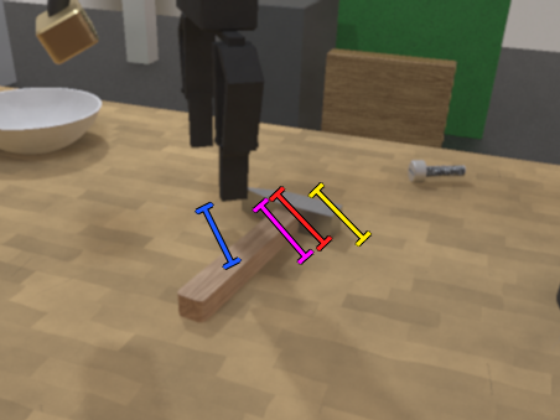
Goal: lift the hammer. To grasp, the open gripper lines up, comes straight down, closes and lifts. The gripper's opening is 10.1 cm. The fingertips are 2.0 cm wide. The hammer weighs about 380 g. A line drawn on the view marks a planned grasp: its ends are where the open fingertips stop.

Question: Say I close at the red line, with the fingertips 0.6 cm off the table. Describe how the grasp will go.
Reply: It's held firmly, and lifts cleanly.
